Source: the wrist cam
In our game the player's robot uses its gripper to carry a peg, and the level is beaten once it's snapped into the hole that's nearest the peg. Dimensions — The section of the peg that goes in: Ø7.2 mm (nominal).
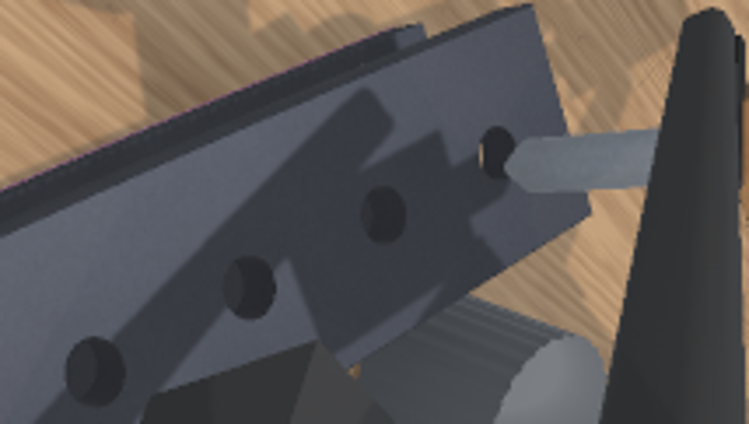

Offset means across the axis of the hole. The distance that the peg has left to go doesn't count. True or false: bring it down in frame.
False
